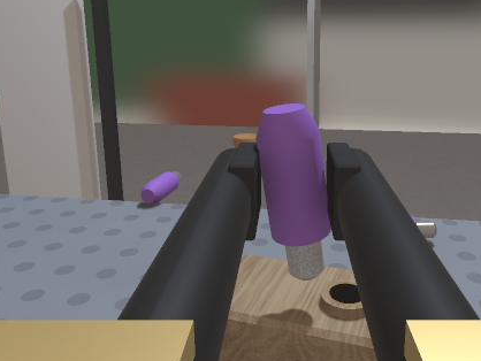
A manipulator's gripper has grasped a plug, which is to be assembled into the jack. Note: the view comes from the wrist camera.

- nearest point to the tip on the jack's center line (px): (348, 267)
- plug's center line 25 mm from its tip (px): (296, 195)
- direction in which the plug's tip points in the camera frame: [0.13, 0.96, 0.26]
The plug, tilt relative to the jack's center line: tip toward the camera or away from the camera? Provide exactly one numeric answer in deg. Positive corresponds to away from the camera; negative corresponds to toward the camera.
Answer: 4
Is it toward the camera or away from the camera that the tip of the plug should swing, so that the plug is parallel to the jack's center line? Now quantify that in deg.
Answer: 4° toward
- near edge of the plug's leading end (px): (306, 280)
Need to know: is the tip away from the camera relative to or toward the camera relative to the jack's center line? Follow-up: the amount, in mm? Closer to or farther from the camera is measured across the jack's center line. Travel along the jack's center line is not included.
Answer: 4.4 mm toward
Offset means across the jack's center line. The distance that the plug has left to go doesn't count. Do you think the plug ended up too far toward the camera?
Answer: Yes
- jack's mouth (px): (347, 293)
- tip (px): (307, 273)
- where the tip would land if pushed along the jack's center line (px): (306, 299)
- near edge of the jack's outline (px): (347, 303)
